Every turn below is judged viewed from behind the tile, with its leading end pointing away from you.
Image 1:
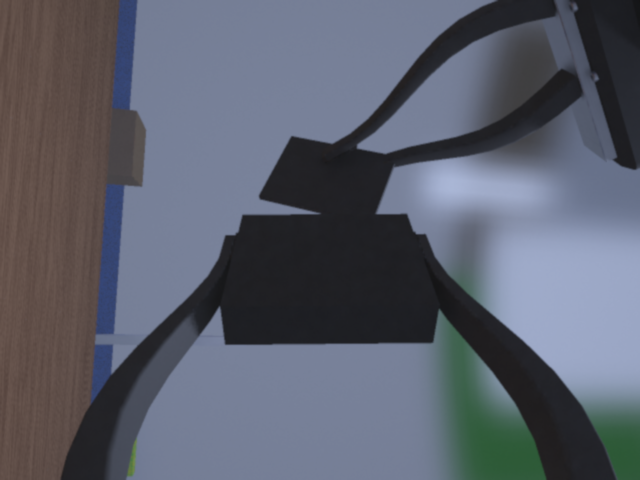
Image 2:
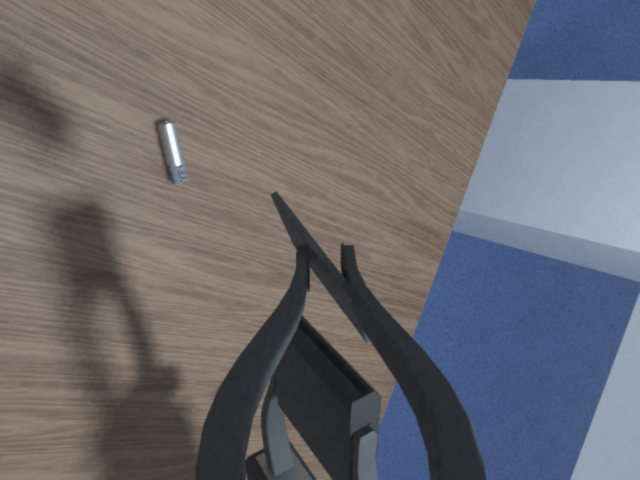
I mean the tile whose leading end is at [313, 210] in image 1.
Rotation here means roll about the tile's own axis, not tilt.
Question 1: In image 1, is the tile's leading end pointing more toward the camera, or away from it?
Toward
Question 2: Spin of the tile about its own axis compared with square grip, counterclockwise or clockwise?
Counterclockwise
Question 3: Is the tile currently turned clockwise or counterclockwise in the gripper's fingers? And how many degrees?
Counterclockwise, 32°
